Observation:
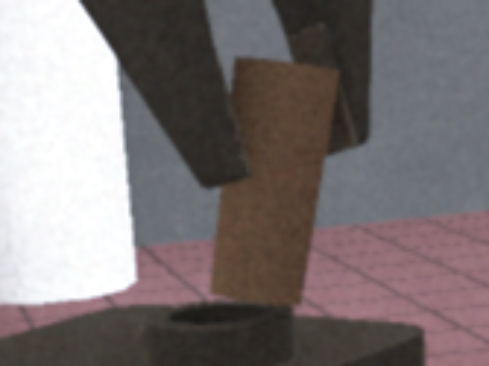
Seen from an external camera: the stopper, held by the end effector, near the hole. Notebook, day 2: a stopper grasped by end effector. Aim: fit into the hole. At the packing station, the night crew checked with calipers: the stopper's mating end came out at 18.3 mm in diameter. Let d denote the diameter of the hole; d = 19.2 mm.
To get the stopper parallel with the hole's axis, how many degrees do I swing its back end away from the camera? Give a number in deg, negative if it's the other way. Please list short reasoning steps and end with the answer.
If it were straight, the stopper would be seen about 79° from end-on
It's seen about 86° from end-on
Its back end leans 86 - 79 = 7° further from the camera, so its tip points nearer to the camera
Answer: -7
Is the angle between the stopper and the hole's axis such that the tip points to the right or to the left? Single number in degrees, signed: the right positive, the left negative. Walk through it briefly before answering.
Tip at [255, 299]
30 mm back along its center line: [277, 137]
If it were straight, that would be at [243, 137]
The difference has a component of 33.9 px to the right
At about 5.46 px/mm, that's 33.9 / 5.46 = 6.2 mm
Its back end leans asin(6.2 / 30) = 12° that way, so its tip points to the left
Answer: -12
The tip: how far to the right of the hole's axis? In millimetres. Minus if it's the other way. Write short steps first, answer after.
Tip at [255, 299], hole at [218, 313]
Gap along the axis ≈ 3.1 mm
Pushed straight in, it lands at [256, 315]
Its miss has a component of 38.2 px to the right
Scale that way ≈ 5.31 px/mm
Offset = 38.2 / 5.31 = 7.2 mm
Answer: +7.2
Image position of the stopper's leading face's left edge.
[209, 293]
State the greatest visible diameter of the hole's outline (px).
101 px
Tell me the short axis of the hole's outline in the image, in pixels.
19 px
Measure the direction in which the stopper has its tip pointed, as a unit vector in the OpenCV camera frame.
[-0.14, 0.98, 0.16]
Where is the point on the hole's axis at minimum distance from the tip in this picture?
[216, 298]
